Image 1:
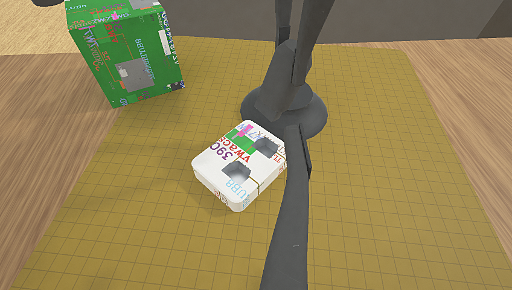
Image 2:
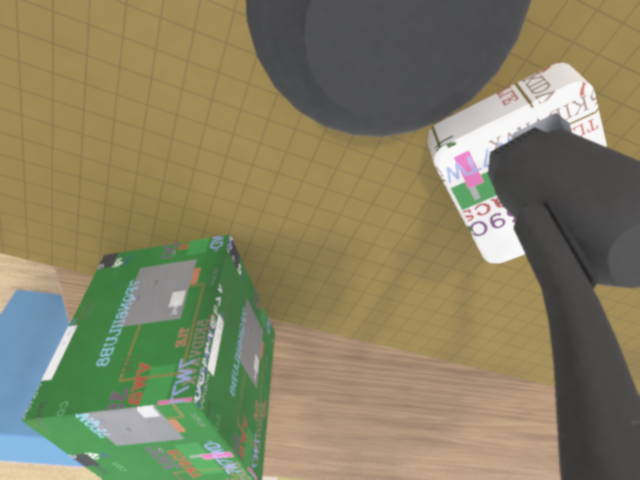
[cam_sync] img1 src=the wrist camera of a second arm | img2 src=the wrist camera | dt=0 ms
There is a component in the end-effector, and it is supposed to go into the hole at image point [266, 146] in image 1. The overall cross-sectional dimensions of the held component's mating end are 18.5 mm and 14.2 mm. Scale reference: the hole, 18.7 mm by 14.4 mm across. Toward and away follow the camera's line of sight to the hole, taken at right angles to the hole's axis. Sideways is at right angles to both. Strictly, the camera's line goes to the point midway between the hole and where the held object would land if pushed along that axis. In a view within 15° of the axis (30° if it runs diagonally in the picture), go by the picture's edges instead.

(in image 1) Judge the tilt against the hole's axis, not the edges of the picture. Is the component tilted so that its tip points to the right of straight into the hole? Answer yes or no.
no
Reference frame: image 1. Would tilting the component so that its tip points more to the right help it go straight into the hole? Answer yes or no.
yes
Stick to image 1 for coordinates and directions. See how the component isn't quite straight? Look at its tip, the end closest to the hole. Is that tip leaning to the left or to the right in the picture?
Left
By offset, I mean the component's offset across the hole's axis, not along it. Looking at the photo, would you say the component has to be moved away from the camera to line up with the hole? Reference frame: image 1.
No
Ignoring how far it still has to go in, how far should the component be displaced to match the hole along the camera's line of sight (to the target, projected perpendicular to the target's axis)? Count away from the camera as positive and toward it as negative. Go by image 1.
-16 mm
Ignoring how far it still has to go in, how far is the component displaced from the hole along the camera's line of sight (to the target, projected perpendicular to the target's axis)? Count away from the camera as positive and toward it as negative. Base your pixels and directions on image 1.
+16 mm
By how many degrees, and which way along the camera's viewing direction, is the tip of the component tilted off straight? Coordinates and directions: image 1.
2° toward the camera
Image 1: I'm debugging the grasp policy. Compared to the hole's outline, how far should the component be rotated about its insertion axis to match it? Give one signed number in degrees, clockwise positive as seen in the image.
-2°
